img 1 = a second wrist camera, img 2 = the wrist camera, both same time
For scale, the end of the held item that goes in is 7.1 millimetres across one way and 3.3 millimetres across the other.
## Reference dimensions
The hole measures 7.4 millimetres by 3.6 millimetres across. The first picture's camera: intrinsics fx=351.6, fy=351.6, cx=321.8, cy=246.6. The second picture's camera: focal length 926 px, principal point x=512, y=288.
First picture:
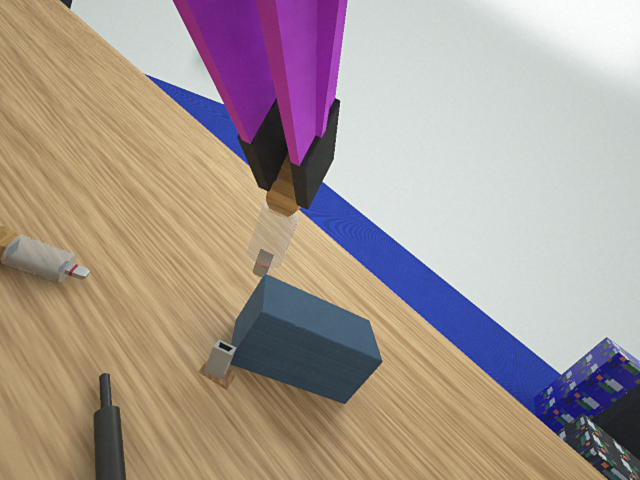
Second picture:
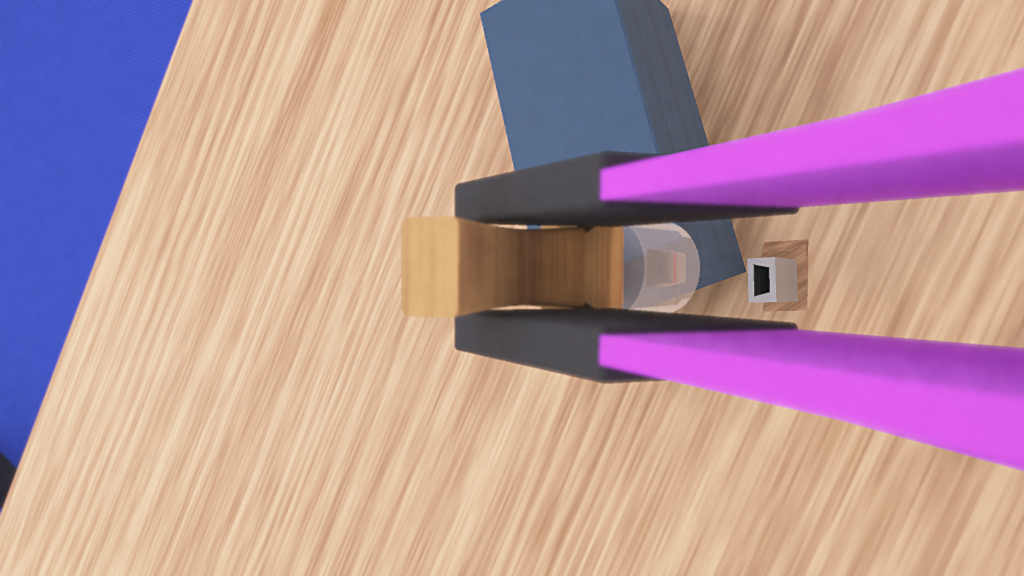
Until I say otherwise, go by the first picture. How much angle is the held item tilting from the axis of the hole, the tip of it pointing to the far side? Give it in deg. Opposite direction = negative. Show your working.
If it were straight, the held item would be seen about 61° from end-on
It's seen about 60° from end-on
Its rear end leans 61 - 60 = 1° to the near side, so its tip points to the far side
Answer: 1
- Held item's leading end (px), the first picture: x=258, y=274
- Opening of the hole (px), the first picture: x=225, y=347
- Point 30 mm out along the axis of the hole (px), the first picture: x=242, y=302
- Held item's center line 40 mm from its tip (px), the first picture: x=285, y=200
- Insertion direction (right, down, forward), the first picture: [-0.39, 0.85, 0.36]
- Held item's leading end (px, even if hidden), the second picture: x=680, y=267
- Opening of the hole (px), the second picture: x=761, y=280
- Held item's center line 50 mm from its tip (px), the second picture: x=556, y=267
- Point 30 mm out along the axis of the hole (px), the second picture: x=716, y=278
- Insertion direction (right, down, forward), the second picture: [0.55, 0.01, 0.84]
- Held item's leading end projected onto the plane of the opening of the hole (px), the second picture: x=758, y=272
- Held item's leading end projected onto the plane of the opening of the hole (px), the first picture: x=228, y=347
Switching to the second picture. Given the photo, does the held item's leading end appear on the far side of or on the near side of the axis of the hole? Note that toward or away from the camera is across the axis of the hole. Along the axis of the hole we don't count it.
Far side
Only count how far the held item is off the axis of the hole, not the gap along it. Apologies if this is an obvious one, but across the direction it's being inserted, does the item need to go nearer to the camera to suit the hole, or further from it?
nearer
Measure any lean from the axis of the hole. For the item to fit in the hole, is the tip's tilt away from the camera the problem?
Yes
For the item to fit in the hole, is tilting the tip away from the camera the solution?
No
